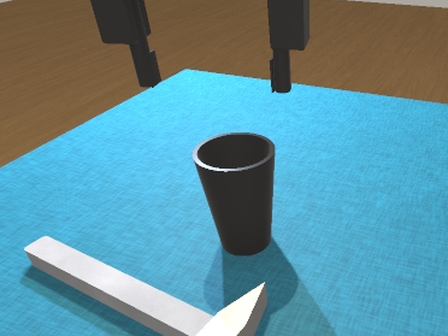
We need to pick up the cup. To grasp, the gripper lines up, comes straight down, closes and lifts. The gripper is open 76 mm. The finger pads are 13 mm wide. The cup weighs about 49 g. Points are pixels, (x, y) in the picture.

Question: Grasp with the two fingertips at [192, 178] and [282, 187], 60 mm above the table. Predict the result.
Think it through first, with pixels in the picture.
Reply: Way in: clear.
The fingers overlap it by 29 mm from their tips.
Width at the pads: 60 mm
Once gripped, the pads press on it about 5° from head-on.
Weight: about 49 g
Center of mass: [241, 199], 2 mm horizontally from the middle of where it's gripped
The pads can hold that.
Answer: It's held firmly, and lifts cleanly.
